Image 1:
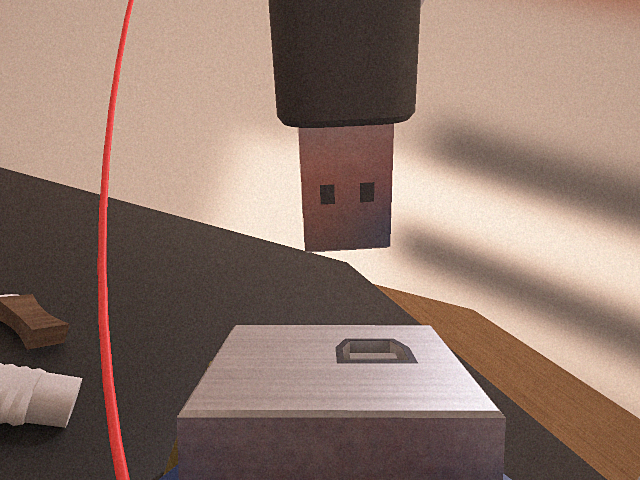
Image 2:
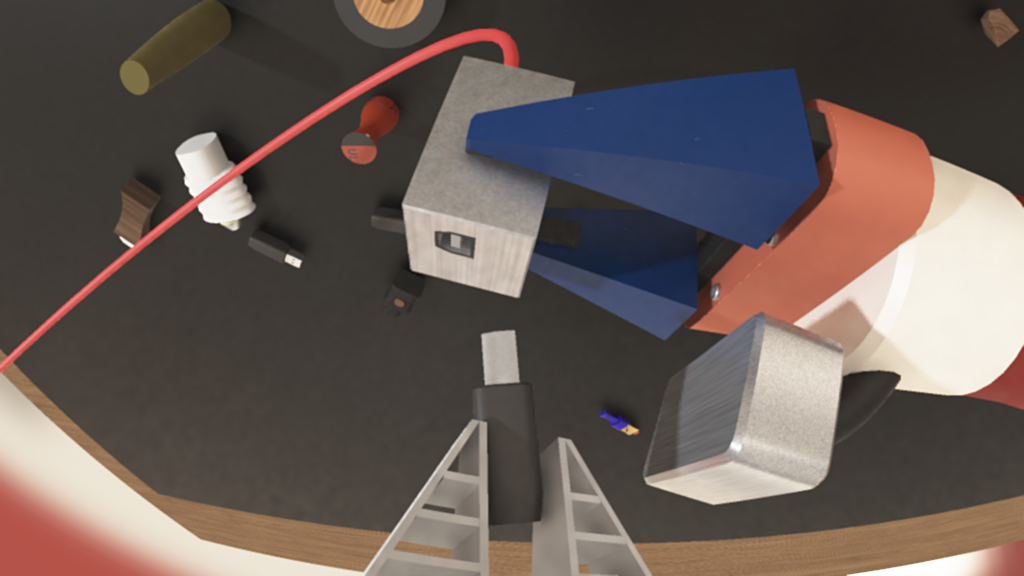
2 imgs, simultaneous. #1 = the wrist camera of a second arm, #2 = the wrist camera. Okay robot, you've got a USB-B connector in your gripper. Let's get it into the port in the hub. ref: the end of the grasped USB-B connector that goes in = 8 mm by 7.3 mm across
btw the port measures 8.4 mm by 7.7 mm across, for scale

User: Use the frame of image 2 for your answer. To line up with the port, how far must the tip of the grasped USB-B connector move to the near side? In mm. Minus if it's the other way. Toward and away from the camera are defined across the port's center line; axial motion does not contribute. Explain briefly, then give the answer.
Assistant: Image 2: tip at (497, 336), port at (454, 243)
Image 1: tip at (343, 235), port at (373, 350)
Let g be the gap along the axis, d the offset away from image 2's camera, and s the offset to the right in image 2
s ≈ 15.3 mm
In image 2 it looks 16.7 mm out along the axis: 0.89 g + 0.45 d - 0.03 s = 16.7
In image 1 it looks -3.1 mm across the axis (right is positive): -1.0 d + 0.05 s = -3.1
Solving: g = 17.3 mm, d = 3.9 mm
Final answer: 3.9

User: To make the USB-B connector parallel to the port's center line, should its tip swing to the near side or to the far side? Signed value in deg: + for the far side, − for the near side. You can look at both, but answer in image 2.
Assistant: 1

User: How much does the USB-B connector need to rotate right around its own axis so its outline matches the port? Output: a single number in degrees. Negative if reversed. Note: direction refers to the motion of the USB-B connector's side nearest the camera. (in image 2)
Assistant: 4

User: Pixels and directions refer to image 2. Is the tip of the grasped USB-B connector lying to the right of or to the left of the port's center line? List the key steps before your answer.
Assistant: Tip at (497, 336), port at (454, 243)
Gap along the axis ≈ 17.3 mm
Pushed straight in, it lands at (515, 269)
Its miss has a component of 65.5 px right
Scale that way ≈ 4.29 px/mm
Offset = 65.5 / 4.29 = 15.3 mm
Final answer: right

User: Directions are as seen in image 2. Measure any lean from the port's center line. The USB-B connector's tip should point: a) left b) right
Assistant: b

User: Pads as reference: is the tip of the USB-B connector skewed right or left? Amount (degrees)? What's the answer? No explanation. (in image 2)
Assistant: 13° left
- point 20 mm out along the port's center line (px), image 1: (375, 204)
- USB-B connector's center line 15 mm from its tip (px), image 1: (340, 78)
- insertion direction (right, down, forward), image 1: [0.00, 0.99, 0.11]
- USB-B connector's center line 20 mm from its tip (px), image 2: (505, 424)
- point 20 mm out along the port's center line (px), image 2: (429, 322)
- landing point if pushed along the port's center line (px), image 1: (342, 399)

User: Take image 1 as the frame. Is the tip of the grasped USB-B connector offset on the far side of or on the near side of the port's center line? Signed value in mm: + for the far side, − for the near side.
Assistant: -15.3

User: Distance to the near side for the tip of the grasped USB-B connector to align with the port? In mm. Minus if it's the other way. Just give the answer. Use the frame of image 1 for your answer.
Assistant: -15.3
